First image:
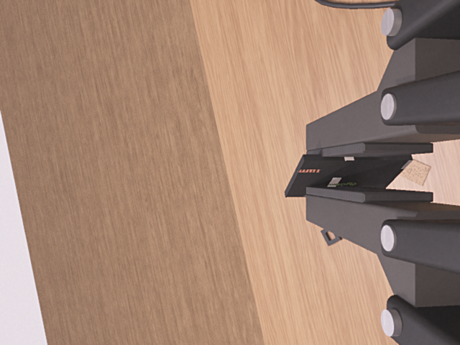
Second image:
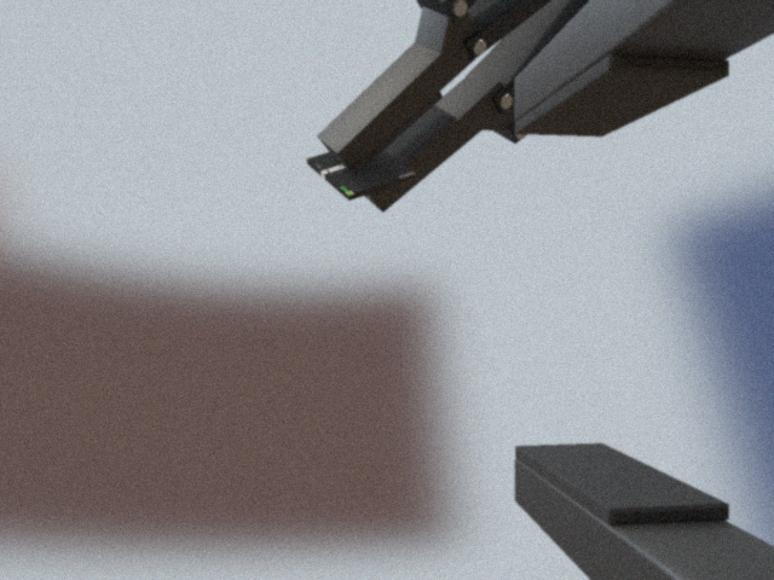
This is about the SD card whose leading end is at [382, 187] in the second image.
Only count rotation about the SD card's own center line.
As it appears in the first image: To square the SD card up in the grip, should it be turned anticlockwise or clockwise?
clockwise
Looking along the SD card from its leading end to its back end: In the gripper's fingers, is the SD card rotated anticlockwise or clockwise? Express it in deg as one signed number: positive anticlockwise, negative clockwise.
-28
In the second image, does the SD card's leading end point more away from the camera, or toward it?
toward
